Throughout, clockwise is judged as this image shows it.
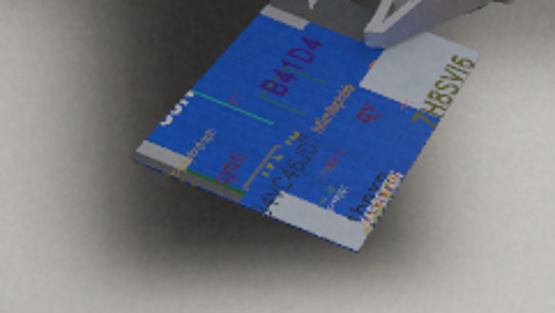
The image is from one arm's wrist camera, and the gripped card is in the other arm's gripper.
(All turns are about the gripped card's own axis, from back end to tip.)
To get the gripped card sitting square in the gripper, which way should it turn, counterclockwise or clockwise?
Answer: counterclockwise
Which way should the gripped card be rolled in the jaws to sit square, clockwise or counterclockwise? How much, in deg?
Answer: 17° counterclockwise
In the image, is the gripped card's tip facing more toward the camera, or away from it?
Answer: toward
